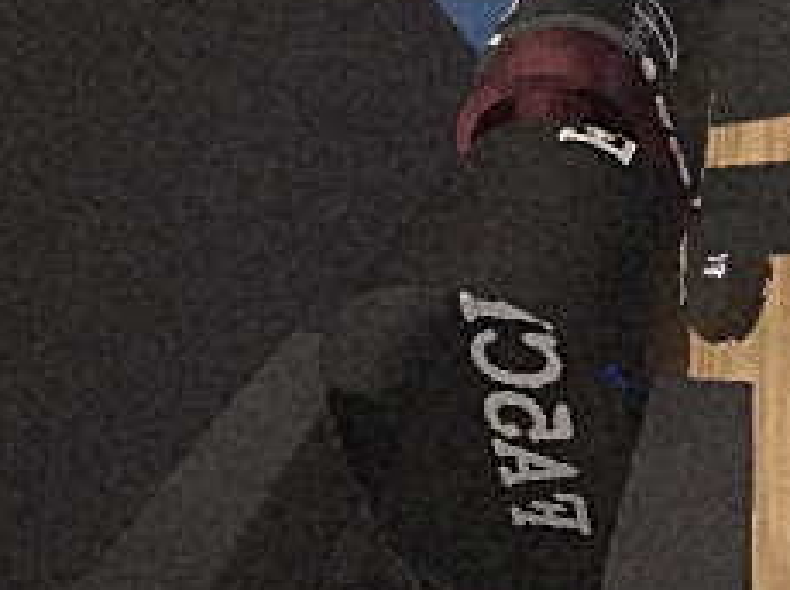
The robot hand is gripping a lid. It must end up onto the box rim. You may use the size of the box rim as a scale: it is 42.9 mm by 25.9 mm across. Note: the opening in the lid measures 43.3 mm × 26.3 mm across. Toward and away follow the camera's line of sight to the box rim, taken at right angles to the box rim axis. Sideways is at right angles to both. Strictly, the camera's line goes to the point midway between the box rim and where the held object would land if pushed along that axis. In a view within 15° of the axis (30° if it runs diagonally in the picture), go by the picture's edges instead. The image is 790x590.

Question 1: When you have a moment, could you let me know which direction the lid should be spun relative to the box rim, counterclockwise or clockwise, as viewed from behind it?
Counterclockwise
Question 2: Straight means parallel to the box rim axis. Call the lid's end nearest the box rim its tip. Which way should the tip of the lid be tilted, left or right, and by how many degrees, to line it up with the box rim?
Left, 6 degrees
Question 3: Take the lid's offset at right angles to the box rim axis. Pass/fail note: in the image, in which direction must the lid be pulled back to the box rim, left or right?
Left
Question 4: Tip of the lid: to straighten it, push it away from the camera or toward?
Toward
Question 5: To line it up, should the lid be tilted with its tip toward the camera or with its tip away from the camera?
Tilt it 9° with its tip toward the camera.
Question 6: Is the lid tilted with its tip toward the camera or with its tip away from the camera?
It's tilted 9° with its tip away from the camera.
